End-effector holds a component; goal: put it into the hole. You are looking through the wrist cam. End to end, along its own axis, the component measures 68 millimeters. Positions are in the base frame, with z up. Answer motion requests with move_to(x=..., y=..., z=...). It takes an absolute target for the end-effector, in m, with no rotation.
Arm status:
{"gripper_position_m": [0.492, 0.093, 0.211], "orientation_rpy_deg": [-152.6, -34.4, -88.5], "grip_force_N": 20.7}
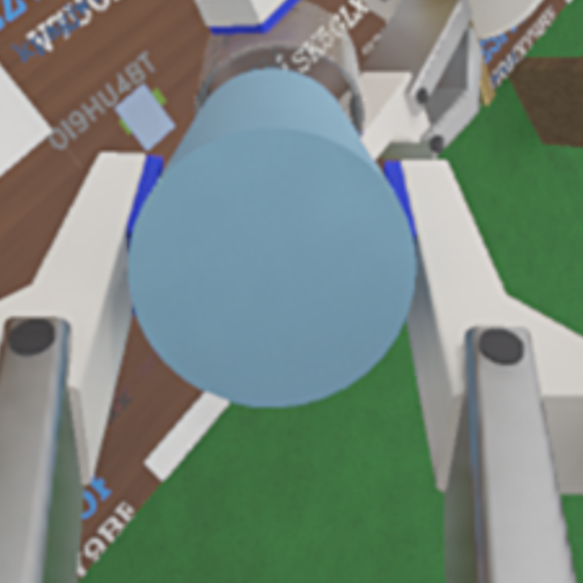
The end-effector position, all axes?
[0.492, 0.093, 0.211]
